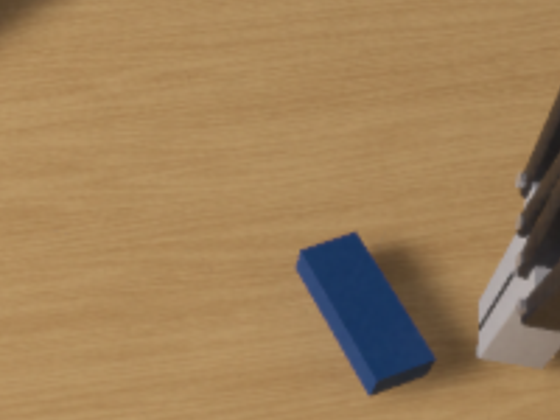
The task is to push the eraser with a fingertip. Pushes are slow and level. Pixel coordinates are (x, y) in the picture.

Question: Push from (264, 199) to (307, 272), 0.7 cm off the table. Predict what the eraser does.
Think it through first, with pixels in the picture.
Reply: In the picture, it goes mostly down.
The center of mass is at (362, 311).
The push's line passes left of the center of mass.
Pushing down, left of the center of mass, turns it counterclockwise.
Answer: It slides, and turns counterclockwise by about 15° (seen from above).
